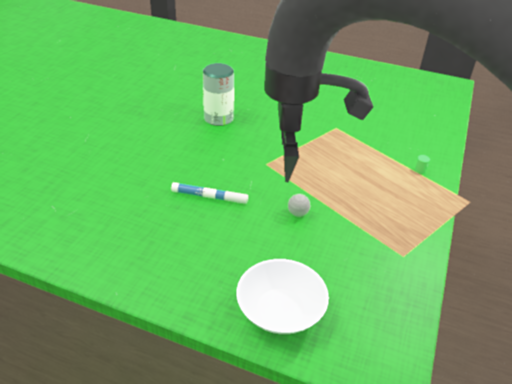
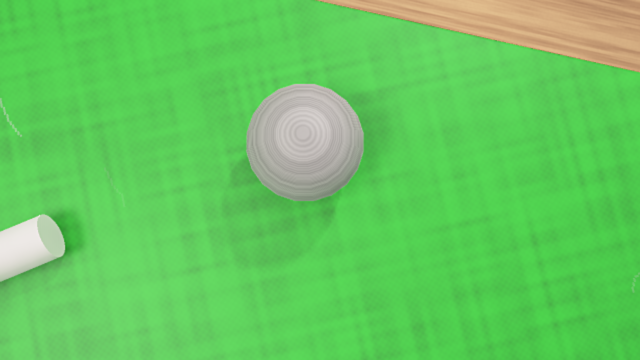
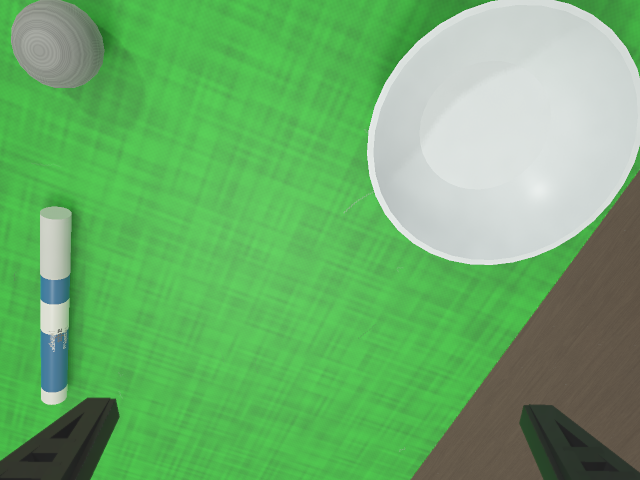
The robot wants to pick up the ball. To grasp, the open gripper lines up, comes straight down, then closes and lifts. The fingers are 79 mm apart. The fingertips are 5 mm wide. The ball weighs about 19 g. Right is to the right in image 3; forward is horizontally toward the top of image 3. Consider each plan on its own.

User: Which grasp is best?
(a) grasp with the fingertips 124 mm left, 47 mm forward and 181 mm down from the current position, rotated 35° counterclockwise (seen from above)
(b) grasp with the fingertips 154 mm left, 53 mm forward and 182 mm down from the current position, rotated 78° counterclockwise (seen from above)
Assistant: (a)

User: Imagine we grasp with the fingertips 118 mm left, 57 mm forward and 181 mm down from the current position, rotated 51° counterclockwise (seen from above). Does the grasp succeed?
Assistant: Yes

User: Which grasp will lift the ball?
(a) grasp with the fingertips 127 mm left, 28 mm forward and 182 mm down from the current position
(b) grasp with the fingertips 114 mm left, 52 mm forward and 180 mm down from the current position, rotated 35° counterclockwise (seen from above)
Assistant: (b)

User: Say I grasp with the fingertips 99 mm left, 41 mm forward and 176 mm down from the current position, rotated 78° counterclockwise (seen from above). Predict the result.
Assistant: The fingers miss it, and close on air.

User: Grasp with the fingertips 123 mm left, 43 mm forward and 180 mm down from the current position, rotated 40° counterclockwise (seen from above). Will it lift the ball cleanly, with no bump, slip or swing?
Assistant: Yes.
